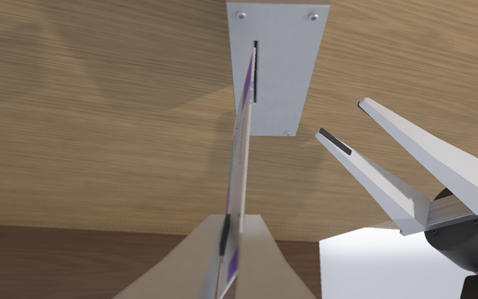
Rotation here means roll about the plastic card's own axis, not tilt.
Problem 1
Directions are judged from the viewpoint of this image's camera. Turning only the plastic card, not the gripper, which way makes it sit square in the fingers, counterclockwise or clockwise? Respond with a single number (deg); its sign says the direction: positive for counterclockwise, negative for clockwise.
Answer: 10

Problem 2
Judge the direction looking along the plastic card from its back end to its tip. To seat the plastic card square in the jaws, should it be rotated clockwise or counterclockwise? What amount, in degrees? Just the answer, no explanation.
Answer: counterclockwise, 10°

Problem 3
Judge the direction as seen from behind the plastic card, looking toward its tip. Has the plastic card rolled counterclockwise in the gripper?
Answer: no
